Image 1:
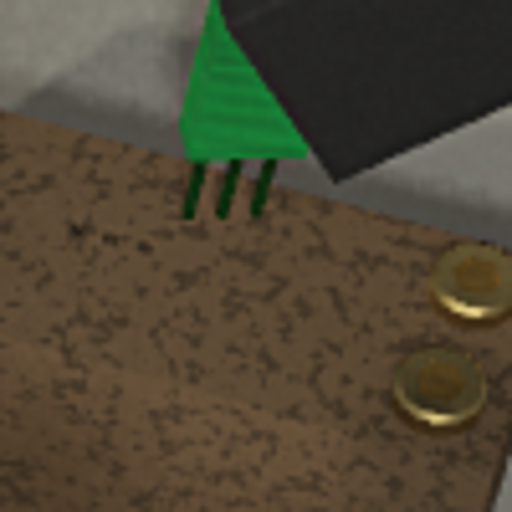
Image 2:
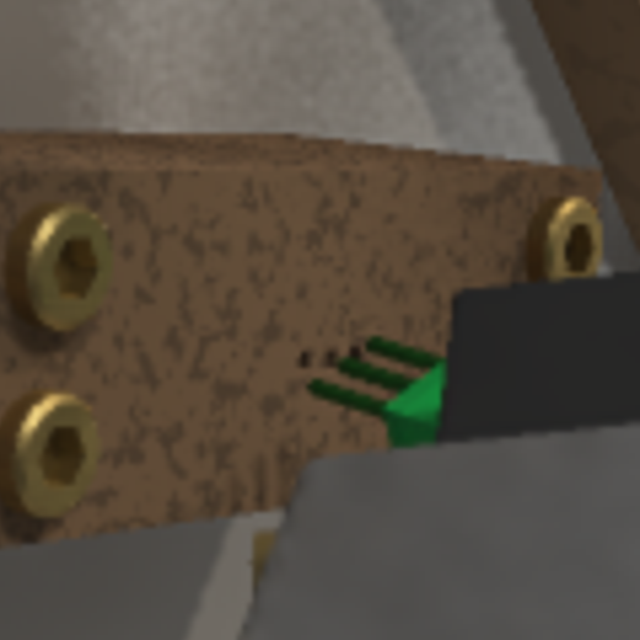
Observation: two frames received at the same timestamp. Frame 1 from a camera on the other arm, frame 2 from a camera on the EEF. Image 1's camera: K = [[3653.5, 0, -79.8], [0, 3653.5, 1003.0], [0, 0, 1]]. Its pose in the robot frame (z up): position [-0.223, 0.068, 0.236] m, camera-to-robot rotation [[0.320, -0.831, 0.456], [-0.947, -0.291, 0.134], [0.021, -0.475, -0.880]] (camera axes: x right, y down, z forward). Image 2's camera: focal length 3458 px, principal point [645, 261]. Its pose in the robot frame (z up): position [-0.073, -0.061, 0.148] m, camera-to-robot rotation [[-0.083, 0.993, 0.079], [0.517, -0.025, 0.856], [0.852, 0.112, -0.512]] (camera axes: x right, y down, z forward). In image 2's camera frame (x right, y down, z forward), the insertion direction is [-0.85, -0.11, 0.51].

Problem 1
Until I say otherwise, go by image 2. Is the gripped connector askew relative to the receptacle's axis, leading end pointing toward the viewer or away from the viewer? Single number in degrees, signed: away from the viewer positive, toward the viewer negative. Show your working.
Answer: If it were straight, the gripped connector would be seen about 54° from end-on
It's seen about 51° from end-on
Its tail end leans 54 - 51 = 3° toward the viewer, so its leading end points away from the viewer
Final answer: +3
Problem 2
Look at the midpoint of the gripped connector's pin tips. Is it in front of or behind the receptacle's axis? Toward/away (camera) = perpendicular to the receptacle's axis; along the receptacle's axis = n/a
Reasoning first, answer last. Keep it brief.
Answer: Image 2: leading end at [341, 364], receptacle at [331, 359]
Image 1: leading end at [221, 215], receptacle at [113, 236]
Let g be the gap along the axis, d the offset away from image 2's camera, and s the offset downward in image 2
s ≈ 0.2 mm
In image 2 it looks 0.6 mm out along the axis: 0.81 g + 0.58 d = 0.6
In image 1 it looks 7.6 mm across the axis (right is positive): -0.93 d + 0.35 s = 7.6
Solving: g = 6.5 mm, d = -8.1 mm
Final answer: in front
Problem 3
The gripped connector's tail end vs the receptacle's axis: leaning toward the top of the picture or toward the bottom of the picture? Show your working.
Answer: Leading end at [341, 364]
10 mm back along its center line: [474, 408]
If it were straight, that would be at [485, 387]
The difference has a component of 22.4 px toward the bottom of the picture
At about 17.8 px/mm, that's 22.4 / 17.8 = 1.3 mm
Its tail end leans asin(1.3 / 10) = 7° that way, so its leading end points toward the top of the picture
Final answer: down
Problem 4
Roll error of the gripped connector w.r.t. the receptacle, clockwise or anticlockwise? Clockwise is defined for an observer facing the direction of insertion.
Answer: anticlockwise
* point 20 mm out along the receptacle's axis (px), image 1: [132, 45]
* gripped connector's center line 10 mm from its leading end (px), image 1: [250, 112]
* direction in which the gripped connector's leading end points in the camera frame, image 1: [-0.13, 0.54, 0.83]
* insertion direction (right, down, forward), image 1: [-0.02, 0.47, 0.88]
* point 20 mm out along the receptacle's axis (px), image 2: [612, 403]
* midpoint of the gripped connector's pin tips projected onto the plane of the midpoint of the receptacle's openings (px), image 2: [251, 350]
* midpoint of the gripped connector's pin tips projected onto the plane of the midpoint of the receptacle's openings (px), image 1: [212, 274]
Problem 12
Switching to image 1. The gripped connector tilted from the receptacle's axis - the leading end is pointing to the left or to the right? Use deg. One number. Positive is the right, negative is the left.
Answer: -6
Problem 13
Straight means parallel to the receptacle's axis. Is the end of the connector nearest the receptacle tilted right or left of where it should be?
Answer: left
